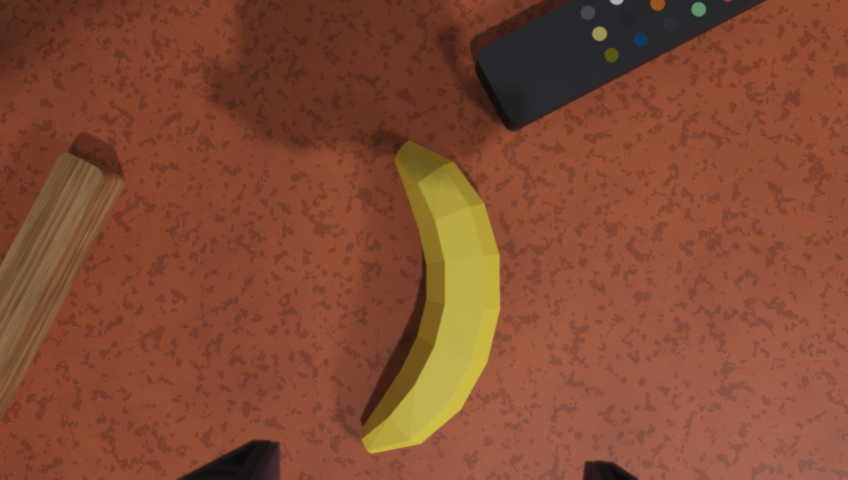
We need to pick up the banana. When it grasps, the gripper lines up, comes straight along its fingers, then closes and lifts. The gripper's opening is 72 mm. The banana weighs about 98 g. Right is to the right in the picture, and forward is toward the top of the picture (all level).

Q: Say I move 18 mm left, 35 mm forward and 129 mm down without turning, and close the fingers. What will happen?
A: A finger hits the banana on the way in.
